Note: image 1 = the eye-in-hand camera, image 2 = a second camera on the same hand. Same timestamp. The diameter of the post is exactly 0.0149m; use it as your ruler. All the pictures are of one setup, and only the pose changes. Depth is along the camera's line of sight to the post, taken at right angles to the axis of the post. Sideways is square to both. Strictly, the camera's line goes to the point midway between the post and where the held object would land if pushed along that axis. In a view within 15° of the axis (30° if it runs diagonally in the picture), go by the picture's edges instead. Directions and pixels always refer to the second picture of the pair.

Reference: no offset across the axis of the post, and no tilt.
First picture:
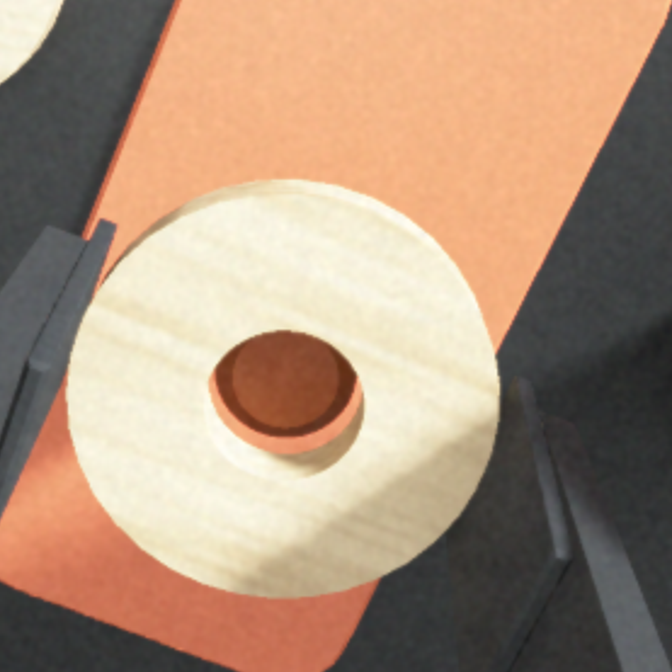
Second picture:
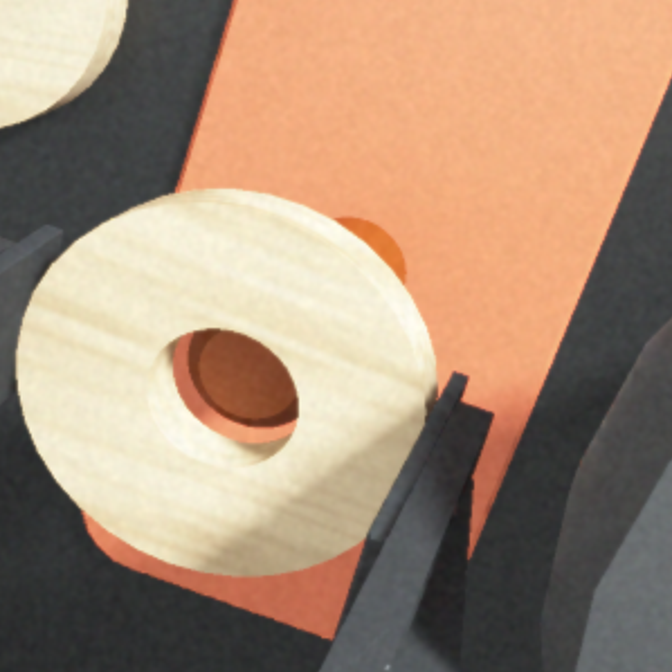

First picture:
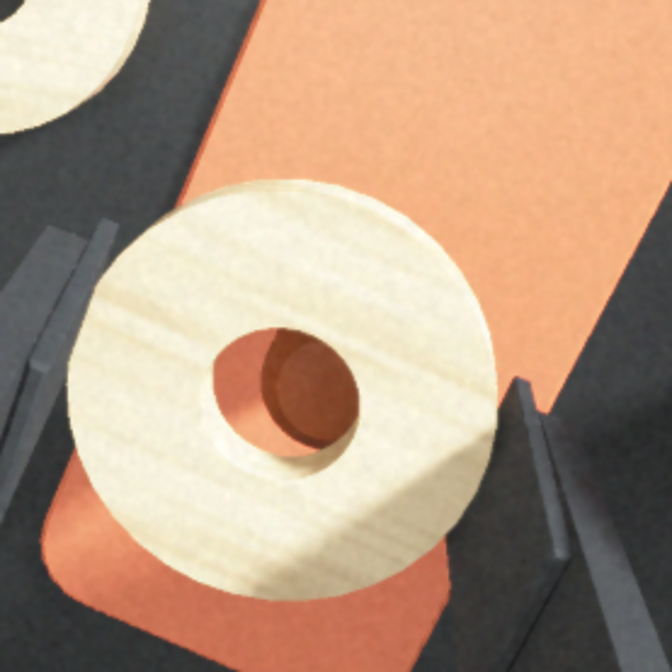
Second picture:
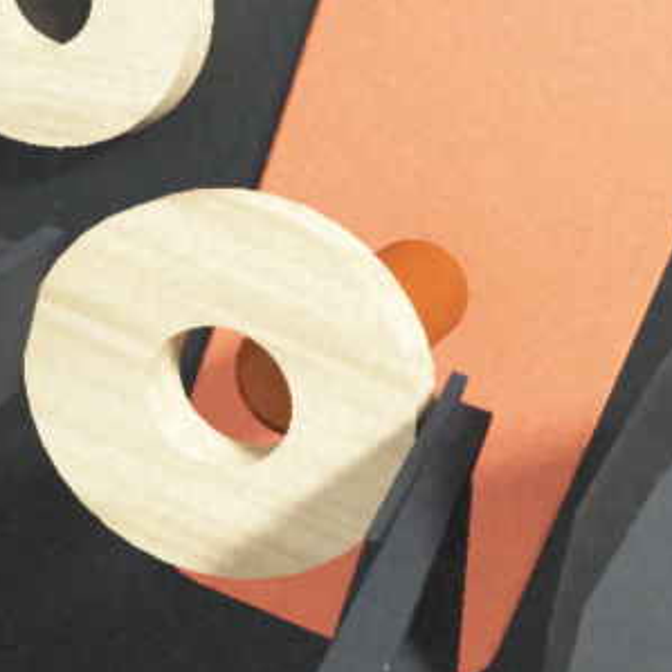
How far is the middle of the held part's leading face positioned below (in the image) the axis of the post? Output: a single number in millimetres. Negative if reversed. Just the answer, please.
-3.3
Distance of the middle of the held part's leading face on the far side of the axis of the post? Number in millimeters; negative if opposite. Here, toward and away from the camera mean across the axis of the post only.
2.7
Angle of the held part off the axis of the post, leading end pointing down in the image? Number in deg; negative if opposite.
0.0

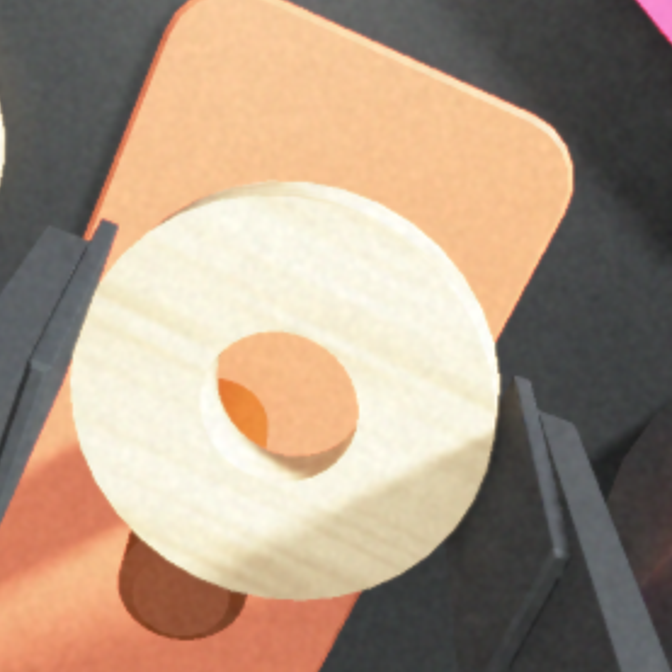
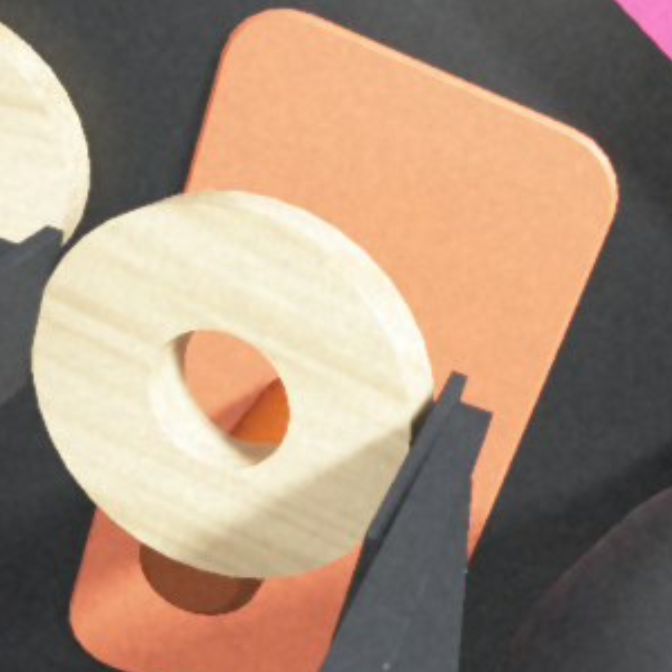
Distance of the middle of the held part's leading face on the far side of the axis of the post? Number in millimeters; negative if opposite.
-30.1
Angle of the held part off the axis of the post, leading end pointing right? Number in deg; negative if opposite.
9.1

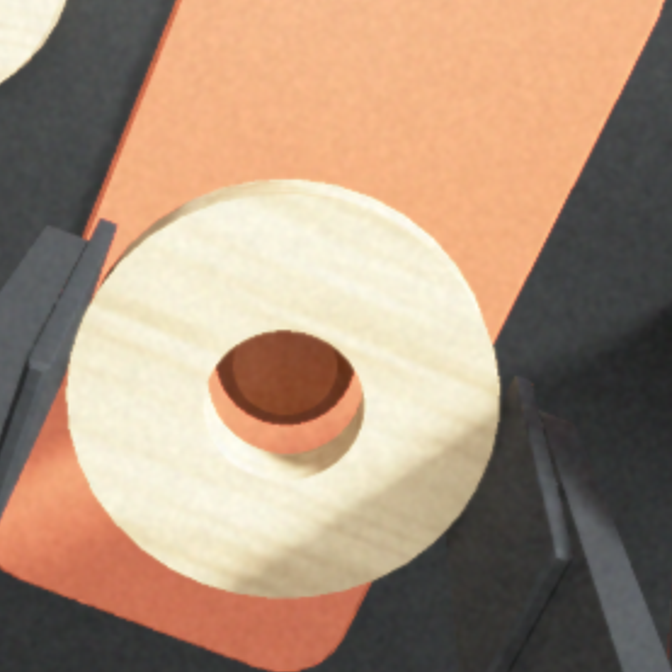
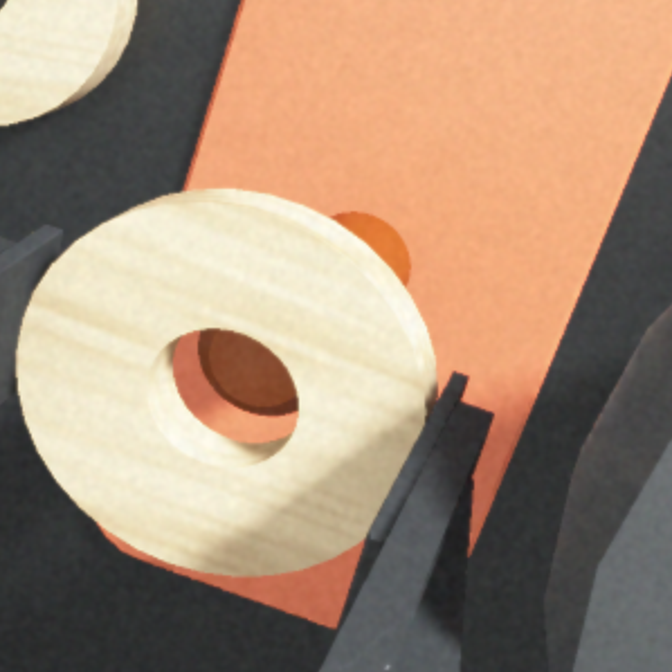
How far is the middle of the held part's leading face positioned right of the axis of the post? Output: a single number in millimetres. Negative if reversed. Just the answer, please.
0.1
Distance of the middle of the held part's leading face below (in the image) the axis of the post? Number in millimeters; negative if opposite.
0.1
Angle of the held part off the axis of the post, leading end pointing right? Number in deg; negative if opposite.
0.0

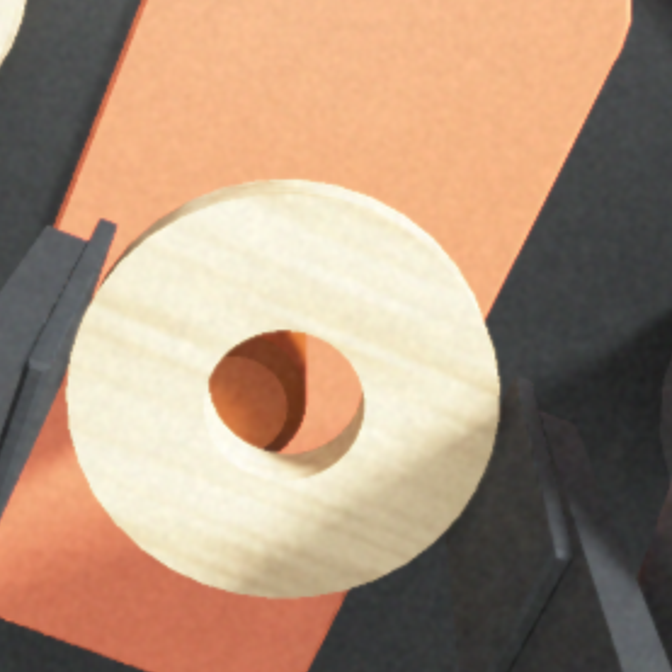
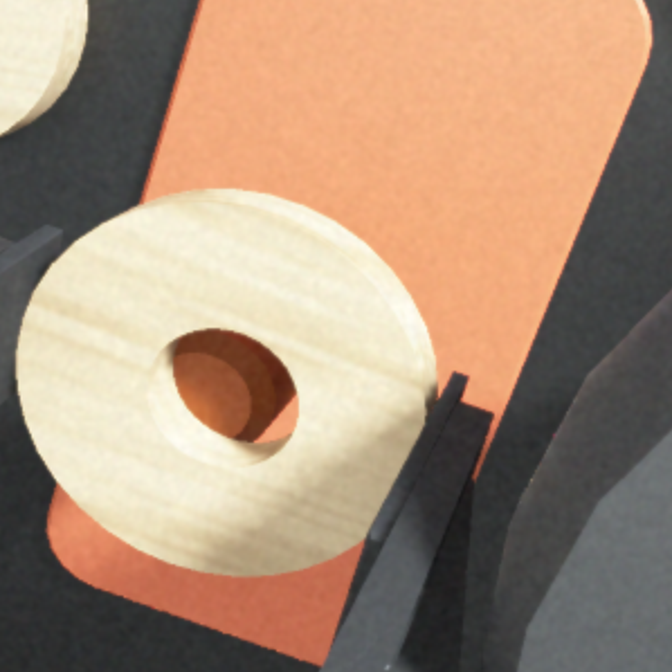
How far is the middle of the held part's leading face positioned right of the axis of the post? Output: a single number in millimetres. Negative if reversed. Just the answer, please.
5.3
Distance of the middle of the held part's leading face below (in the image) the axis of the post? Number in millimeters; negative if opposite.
-2.7
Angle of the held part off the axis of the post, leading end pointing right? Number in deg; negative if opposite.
0.0
